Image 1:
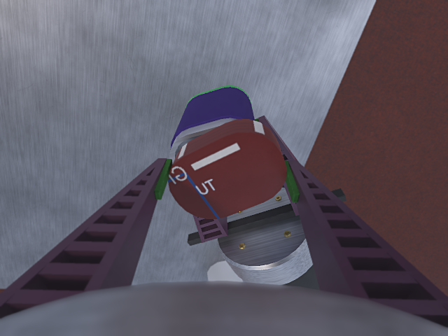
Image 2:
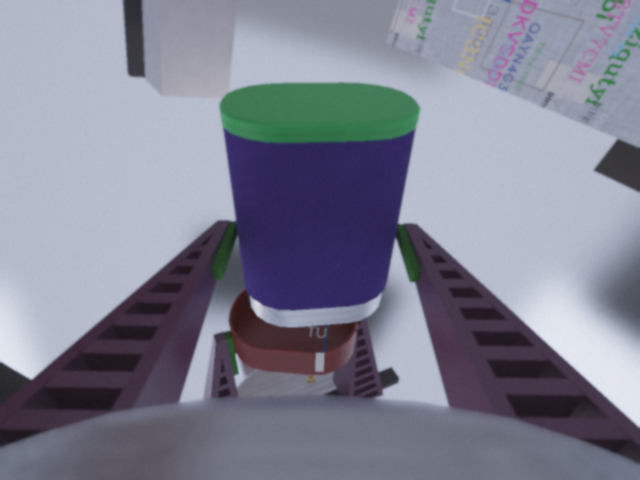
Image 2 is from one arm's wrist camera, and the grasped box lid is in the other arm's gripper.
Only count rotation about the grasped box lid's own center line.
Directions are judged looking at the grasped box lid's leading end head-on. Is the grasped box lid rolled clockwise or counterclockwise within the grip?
Clockwise
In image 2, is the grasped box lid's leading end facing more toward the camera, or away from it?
Toward
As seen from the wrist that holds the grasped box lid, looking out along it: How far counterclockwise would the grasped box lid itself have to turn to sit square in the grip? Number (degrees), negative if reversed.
-29
